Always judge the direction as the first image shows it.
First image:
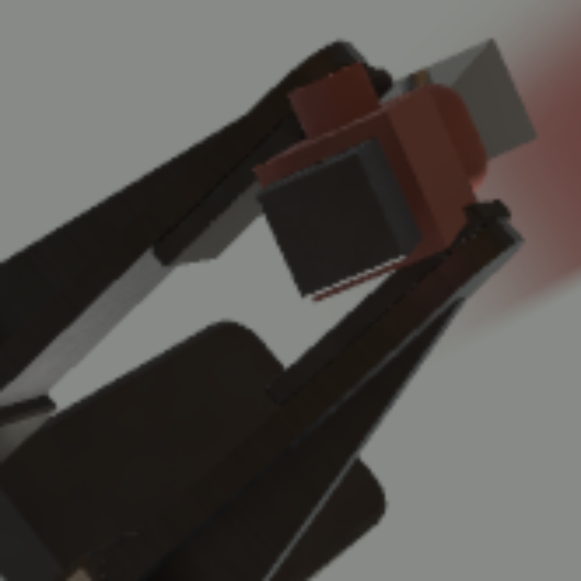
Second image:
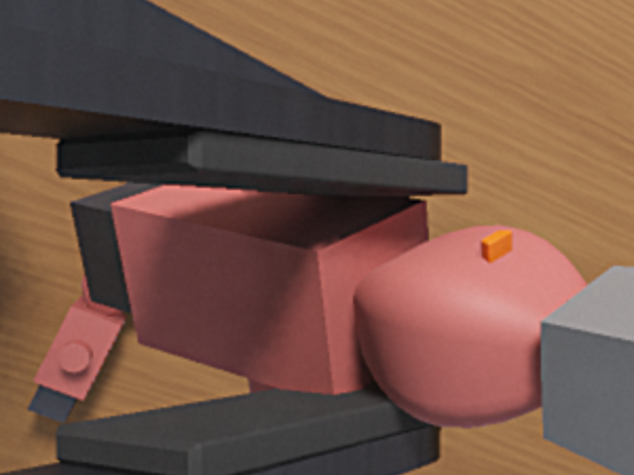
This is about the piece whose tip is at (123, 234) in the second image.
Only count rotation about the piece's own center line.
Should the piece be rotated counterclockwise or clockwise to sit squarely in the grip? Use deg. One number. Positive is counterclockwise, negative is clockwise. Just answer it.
20
